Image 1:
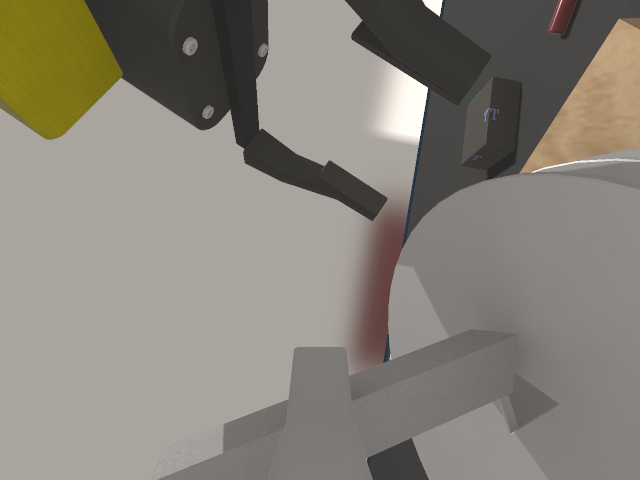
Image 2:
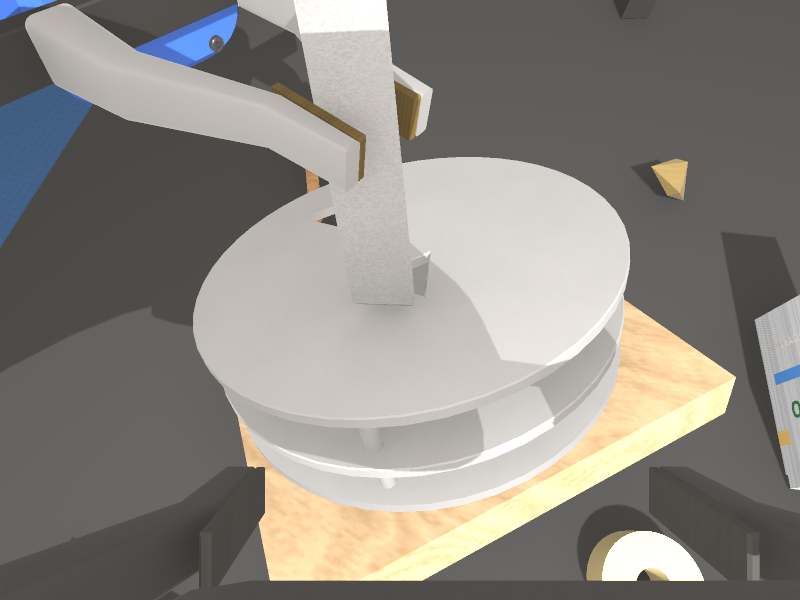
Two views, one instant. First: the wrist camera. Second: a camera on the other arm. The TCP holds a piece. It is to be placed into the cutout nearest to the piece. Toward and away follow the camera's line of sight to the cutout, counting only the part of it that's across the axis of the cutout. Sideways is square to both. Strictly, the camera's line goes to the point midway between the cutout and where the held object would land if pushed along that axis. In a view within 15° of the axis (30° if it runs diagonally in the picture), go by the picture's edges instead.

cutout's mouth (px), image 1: (514, 395)
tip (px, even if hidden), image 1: (502, 350)
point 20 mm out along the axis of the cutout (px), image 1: (455, 424)
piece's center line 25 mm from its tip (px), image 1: (419, 384)
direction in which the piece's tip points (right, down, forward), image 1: [0.93, -0.26, 0.27]
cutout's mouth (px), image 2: (406, 274)
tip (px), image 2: (387, 295)
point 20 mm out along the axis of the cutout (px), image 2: (393, 220)
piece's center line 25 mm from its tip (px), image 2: (377, 221)
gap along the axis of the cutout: 2.2 mm
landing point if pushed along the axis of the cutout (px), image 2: (388, 301)
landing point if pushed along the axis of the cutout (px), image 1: (509, 347)
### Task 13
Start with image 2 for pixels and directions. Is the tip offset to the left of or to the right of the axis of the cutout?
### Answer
left
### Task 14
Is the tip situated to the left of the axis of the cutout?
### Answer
yes
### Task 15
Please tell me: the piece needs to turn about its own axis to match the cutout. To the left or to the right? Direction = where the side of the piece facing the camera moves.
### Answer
left
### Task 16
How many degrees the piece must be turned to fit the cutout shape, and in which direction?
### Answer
28° clockwise
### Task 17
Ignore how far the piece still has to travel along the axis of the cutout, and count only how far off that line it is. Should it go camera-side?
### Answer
No.
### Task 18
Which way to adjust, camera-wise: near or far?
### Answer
Far.
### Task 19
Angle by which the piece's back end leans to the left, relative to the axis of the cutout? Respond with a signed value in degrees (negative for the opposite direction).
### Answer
-6
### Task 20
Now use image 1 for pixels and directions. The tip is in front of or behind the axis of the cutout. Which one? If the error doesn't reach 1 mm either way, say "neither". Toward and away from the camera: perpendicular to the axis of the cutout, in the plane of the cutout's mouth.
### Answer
in front
